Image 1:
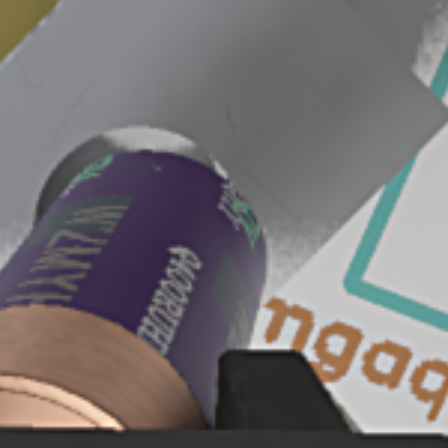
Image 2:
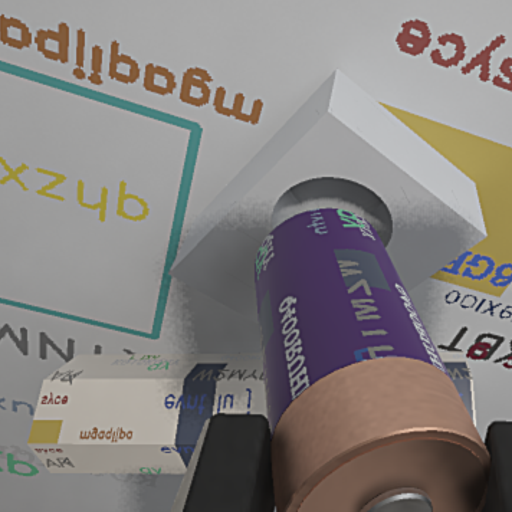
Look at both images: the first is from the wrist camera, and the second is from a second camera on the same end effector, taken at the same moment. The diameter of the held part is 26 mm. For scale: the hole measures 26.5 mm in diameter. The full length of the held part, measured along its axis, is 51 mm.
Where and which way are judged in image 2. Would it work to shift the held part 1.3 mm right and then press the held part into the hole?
Not yet. Tilt the held part's back end 14.7° left and 12.0° to the far side, pivoting on its tip. Then make that move, and guide it straight in.
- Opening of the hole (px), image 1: x=137, y=230
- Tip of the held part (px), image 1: x=155, y=254
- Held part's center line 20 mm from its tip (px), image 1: x=114, y=336
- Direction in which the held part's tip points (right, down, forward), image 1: [0.25, -0.29, 0.92]
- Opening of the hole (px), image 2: x=332, y=226
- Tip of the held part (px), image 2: x=320, y=264
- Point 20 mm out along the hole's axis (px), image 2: x=322, y=297
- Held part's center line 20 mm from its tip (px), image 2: x=340, y=333
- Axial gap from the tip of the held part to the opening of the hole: 11.5 mm
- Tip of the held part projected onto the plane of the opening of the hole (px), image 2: x=326, y=226
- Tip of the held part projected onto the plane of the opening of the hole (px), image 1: x=147, y=229

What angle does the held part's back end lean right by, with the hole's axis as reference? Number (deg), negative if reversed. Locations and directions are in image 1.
-18.5

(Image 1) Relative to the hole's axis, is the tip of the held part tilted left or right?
Right

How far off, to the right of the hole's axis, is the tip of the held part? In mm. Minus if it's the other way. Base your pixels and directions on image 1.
1.3

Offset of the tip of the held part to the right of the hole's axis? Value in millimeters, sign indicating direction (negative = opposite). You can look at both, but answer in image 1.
1.3

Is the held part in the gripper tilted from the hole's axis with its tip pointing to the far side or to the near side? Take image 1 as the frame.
Near side

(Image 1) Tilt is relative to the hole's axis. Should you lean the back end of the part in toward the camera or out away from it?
toward
